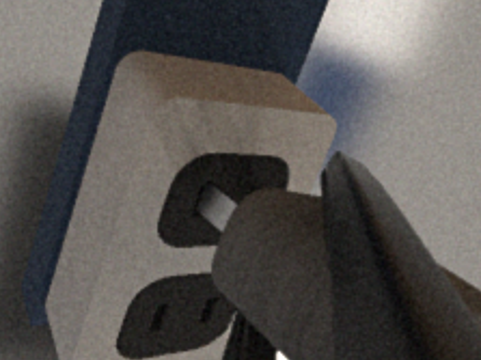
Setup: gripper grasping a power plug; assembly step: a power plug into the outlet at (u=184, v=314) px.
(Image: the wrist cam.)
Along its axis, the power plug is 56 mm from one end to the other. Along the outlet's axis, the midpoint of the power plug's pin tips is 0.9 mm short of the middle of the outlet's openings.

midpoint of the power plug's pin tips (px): [227, 197]
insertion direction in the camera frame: [-0.52, -0.42, 0.74]
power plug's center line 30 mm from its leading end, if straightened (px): [299, 296]
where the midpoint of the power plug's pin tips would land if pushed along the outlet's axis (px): [225, 195]

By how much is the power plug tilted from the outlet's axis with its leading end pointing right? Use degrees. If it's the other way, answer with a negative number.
-9

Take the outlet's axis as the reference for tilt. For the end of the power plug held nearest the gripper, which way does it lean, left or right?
right

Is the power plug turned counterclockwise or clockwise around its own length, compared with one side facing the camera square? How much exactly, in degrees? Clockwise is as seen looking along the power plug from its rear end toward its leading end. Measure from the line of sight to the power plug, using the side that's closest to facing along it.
counterclockwise, 23 deg

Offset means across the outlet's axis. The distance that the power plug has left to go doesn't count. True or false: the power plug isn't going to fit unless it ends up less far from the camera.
False

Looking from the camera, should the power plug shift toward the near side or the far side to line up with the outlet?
Far side

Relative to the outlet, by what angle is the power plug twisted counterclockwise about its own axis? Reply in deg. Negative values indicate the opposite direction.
-9

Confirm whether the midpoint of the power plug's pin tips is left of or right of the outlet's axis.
right

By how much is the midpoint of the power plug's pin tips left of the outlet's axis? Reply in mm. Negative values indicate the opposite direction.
-21

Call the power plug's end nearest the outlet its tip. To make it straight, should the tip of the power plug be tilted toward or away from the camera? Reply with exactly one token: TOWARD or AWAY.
TOWARD

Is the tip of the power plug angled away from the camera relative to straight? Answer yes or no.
yes
